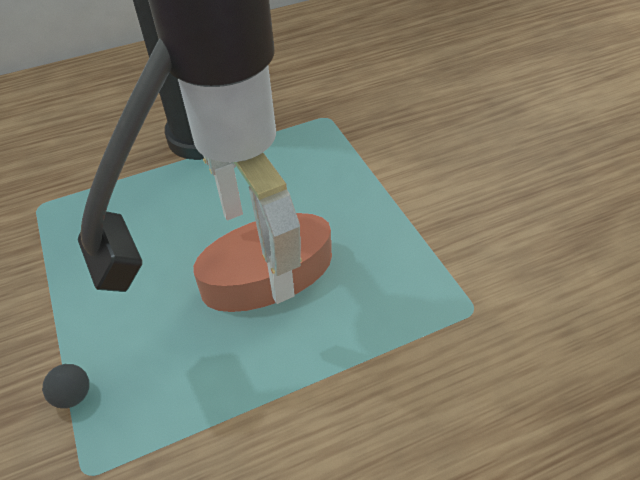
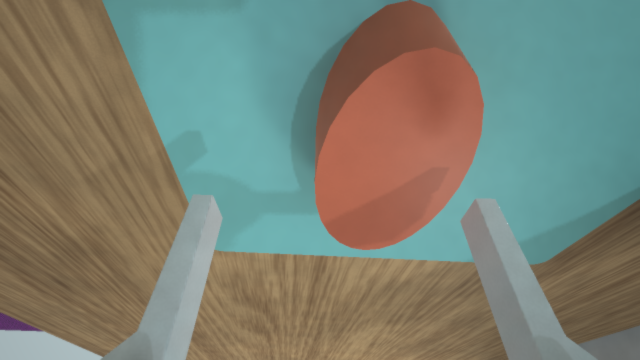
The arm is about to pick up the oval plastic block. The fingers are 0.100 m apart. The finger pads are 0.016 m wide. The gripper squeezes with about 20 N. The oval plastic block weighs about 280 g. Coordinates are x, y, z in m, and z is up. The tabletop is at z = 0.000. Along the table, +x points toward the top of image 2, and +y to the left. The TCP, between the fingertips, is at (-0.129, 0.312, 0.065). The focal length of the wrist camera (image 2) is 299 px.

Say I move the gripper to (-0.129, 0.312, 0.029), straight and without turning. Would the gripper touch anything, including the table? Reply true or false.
true

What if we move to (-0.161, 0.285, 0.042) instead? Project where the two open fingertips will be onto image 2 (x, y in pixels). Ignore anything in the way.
(295, 207) and (481, 209)

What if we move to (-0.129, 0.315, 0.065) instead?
(212, 207) and (461, 210)
